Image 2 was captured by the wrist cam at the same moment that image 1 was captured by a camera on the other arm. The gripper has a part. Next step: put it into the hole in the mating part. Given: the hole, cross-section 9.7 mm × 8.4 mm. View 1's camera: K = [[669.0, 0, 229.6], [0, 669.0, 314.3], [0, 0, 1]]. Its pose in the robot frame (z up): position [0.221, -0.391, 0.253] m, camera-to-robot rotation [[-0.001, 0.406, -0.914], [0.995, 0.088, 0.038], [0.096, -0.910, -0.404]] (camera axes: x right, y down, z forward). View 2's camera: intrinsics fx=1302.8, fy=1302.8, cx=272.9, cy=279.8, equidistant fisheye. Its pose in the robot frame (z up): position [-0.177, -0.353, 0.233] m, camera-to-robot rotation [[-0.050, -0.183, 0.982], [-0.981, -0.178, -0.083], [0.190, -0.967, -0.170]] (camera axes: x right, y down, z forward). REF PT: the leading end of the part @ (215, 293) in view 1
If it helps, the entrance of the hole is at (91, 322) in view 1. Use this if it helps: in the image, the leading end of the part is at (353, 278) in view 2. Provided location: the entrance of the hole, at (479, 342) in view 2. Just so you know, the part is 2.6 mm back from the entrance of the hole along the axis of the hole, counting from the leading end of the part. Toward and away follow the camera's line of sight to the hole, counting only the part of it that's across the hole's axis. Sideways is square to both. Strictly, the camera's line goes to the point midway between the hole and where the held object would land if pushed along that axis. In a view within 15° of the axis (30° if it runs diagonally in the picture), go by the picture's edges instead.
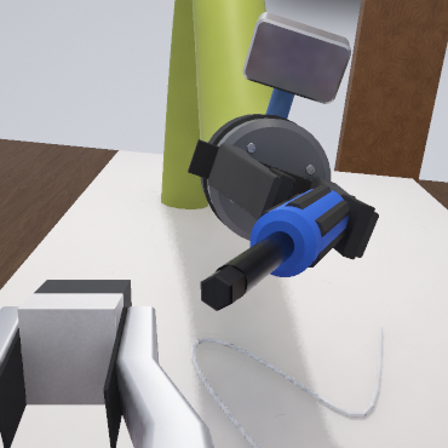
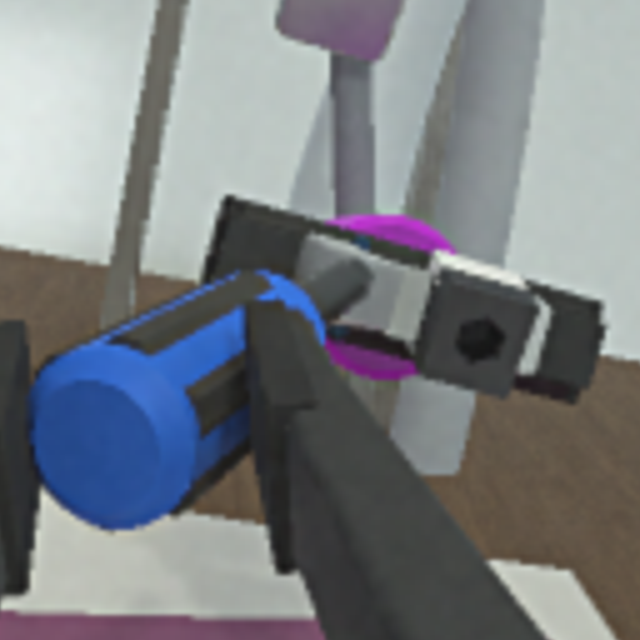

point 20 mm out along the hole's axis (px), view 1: (105, 299)
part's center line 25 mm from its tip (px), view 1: (248, 268)
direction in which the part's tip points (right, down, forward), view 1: [-0.34, 0.30, -0.89]
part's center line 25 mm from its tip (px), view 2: (317, 302)
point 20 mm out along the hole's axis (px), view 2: (498, 378)
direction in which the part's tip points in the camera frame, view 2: [0.31, -0.17, 0.94]
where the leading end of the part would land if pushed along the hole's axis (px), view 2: (351, 275)
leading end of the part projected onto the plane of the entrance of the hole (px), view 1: (215, 296)
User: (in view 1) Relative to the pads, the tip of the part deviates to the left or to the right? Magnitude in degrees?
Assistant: 23° left
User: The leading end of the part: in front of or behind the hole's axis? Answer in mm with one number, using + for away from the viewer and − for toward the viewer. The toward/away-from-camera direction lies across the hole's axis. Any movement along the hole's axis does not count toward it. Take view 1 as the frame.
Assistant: -16
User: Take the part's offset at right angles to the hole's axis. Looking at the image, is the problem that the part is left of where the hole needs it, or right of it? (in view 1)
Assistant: It's right of it.
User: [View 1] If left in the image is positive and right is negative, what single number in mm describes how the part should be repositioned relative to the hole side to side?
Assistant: +26 mm
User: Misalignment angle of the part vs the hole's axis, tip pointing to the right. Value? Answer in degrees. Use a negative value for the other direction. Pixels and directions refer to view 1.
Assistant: -19
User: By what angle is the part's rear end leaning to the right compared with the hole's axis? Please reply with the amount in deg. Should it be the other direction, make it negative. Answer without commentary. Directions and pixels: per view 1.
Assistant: 19
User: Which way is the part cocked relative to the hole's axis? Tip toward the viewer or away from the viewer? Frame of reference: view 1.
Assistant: away
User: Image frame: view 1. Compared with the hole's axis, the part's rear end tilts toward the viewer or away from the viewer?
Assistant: toward
